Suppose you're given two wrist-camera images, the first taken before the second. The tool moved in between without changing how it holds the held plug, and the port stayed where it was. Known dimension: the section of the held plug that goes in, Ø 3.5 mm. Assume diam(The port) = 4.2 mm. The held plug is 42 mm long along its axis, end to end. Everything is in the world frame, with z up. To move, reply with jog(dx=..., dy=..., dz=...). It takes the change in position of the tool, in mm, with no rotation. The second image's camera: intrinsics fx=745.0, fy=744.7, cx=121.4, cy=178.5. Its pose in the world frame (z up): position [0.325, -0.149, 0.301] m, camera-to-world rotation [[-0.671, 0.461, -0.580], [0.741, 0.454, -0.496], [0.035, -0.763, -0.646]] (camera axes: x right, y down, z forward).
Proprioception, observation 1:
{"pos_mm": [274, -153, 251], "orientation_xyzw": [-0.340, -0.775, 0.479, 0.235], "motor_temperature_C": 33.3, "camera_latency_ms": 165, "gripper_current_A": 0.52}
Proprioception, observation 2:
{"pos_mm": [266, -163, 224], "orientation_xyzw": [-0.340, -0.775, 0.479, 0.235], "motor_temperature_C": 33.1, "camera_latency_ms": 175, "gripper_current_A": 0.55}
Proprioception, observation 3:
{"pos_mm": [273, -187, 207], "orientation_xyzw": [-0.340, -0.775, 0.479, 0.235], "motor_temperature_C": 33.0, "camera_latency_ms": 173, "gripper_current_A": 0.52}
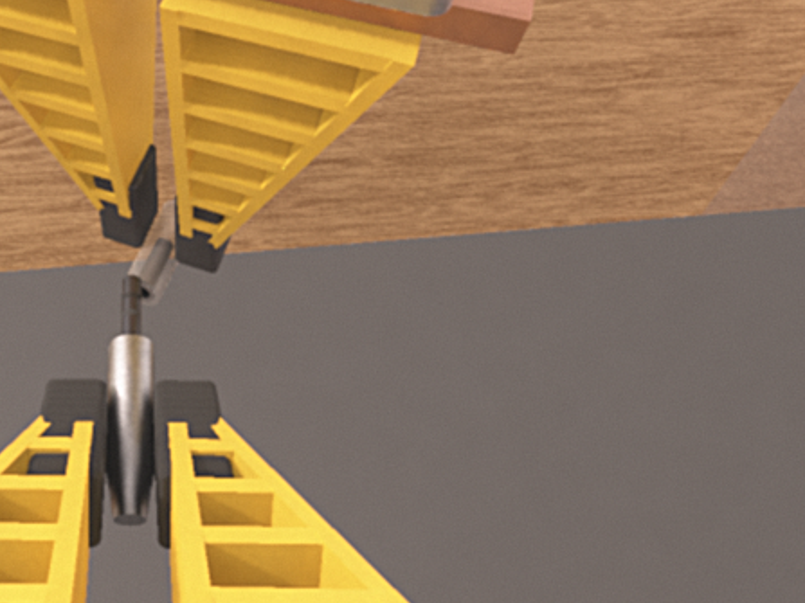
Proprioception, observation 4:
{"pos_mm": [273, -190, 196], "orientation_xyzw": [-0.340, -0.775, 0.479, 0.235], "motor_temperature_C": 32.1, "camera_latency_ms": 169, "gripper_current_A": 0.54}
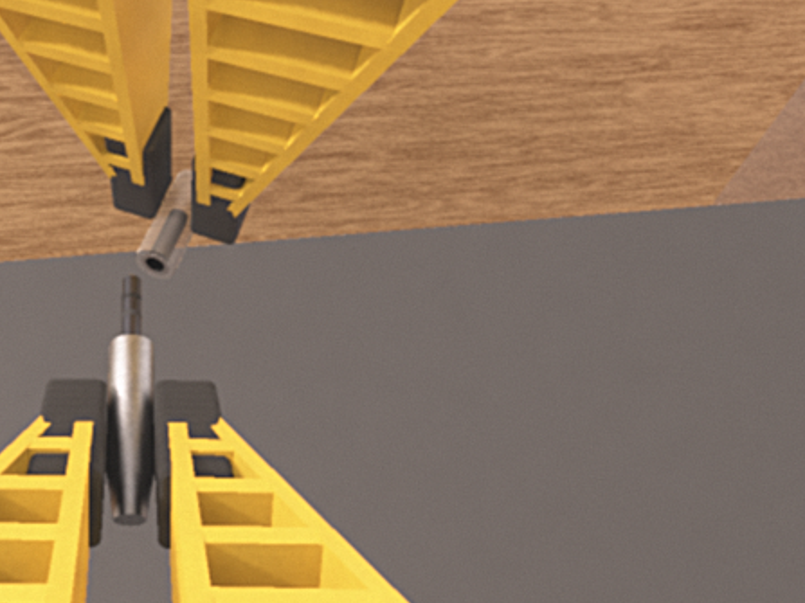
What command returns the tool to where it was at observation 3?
jog(dx=0, dy=3, dz=11)
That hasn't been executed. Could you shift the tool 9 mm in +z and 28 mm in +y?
jog(dx=0, dy=28, dz=9)
